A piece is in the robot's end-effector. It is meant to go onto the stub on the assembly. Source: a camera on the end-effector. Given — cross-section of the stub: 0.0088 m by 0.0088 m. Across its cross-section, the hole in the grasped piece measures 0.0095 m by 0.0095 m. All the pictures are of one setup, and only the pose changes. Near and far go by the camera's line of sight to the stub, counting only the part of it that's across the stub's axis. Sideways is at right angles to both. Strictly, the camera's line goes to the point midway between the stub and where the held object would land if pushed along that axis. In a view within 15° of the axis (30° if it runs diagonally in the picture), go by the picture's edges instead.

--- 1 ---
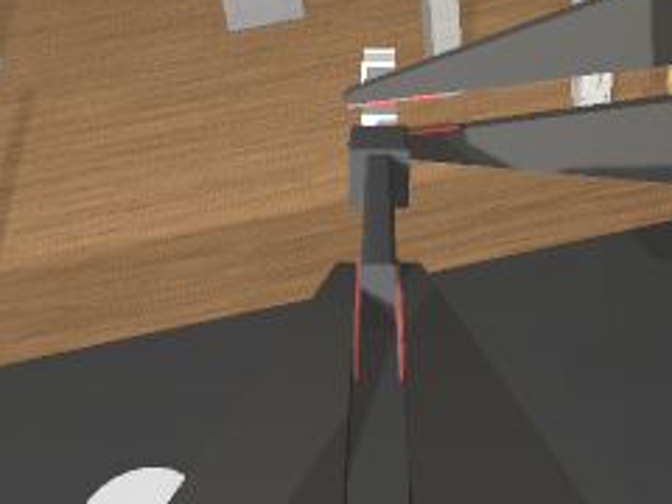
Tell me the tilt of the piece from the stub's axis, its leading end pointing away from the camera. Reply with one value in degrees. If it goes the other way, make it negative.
0
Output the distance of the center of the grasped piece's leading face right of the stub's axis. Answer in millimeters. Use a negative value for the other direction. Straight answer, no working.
0
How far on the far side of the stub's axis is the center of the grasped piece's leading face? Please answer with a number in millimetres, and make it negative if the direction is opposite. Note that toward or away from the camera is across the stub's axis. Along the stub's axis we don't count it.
0
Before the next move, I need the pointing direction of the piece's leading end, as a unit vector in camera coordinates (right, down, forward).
[0.02, -0.42, 0.91]

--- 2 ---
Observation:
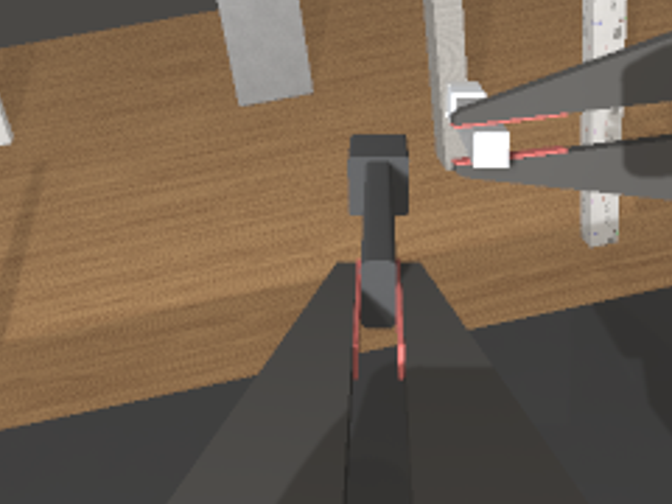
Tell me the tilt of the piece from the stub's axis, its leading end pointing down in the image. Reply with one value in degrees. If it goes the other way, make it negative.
-3
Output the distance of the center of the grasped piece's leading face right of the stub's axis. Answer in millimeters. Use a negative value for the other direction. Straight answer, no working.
-29
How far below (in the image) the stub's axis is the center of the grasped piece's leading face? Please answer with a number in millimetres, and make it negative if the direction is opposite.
+1
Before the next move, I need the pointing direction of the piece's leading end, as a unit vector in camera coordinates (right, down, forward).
[0.02, -0.39, 0.92]

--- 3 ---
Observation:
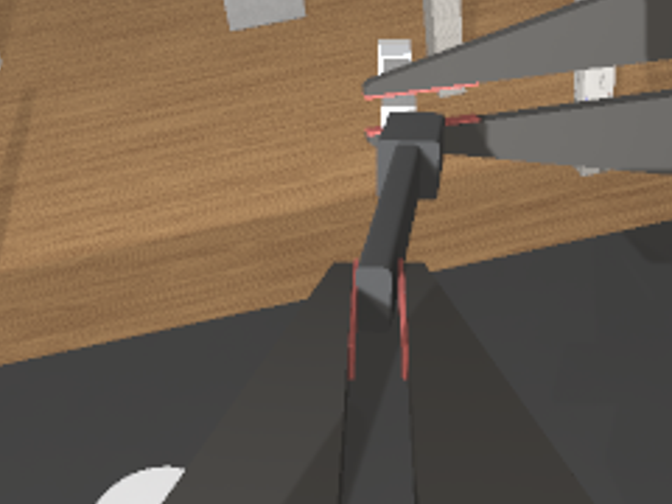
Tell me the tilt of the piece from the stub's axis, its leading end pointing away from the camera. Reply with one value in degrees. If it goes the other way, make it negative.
-2
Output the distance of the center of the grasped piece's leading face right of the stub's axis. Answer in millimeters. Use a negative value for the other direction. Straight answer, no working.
+4
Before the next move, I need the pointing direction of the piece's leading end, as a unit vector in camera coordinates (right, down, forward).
[0.14, -0.46, 0.88]

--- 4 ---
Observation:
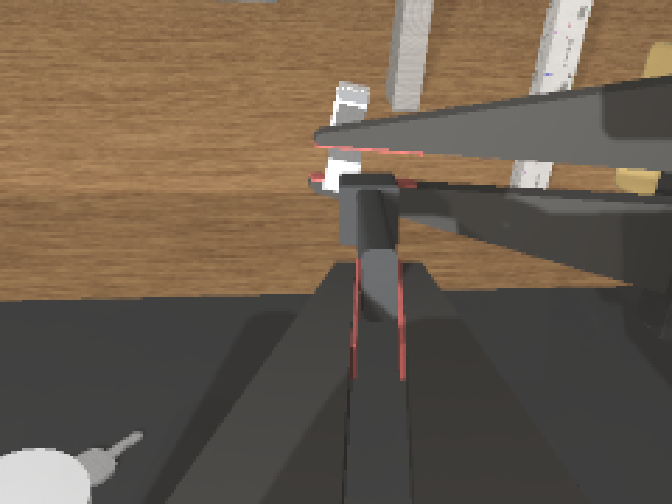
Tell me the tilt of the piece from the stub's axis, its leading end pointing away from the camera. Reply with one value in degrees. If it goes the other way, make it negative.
+10
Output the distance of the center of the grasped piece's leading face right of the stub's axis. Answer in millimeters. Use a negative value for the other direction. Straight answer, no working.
+7
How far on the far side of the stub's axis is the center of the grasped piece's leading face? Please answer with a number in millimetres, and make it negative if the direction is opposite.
-1
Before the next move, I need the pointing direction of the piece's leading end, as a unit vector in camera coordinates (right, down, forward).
[-0.01, -0.26, 0.97]

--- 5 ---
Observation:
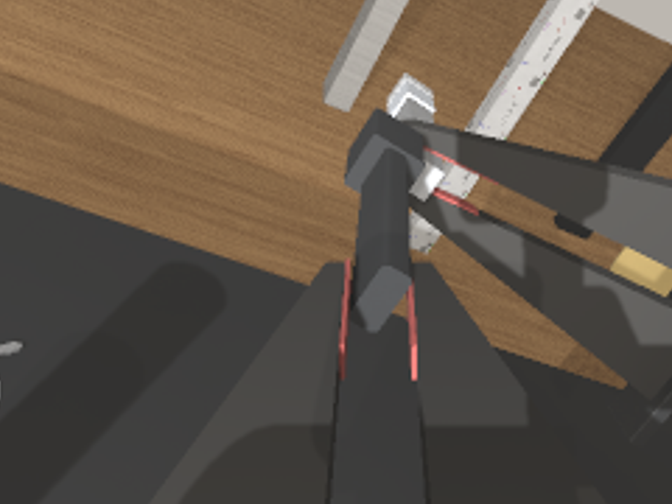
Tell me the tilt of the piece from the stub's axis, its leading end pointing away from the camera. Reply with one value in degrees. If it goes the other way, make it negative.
-1
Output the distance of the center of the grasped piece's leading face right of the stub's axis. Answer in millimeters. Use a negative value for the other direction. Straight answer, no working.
-8
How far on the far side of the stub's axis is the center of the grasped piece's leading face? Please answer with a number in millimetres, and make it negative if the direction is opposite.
-10
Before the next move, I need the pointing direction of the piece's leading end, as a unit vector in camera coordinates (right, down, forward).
[0.04, -0.44, 0.89]

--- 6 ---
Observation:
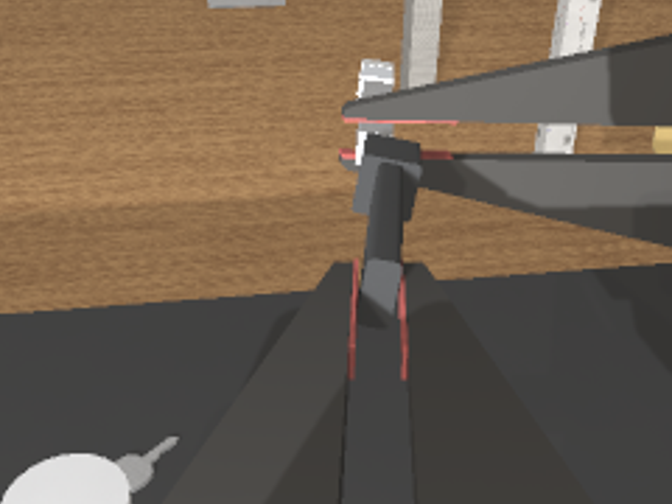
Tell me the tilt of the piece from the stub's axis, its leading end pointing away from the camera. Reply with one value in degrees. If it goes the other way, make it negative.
+3
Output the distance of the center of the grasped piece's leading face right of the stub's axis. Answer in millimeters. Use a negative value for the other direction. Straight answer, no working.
+4
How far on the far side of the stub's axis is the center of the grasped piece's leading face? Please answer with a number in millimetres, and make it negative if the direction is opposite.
0
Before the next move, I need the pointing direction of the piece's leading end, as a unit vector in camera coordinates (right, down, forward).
[0.05, -0.38, 0.92]

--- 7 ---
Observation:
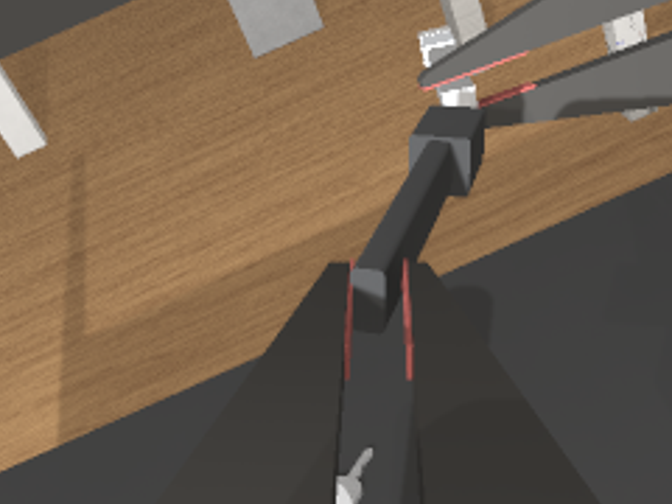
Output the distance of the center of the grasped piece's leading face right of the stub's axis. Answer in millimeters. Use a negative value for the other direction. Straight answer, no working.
-3
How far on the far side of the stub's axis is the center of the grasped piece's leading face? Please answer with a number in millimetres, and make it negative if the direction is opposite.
-2
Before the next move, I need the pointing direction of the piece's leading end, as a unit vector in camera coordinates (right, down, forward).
[0.27, -0.47, 0.84]

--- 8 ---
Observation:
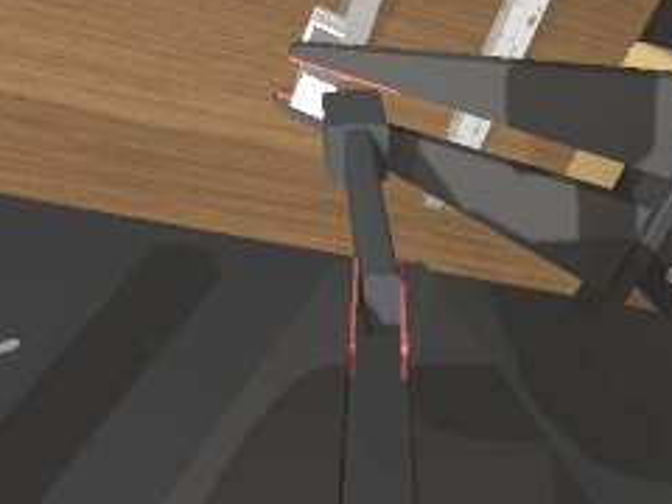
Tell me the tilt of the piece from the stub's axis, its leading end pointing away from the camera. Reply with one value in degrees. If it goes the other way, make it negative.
-5
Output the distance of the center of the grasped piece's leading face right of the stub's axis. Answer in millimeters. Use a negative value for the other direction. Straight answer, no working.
+10
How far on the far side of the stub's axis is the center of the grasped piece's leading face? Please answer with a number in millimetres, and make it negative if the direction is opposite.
+1
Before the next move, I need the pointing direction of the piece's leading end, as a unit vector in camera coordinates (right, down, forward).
[-0.06, -0.53, 0.85]
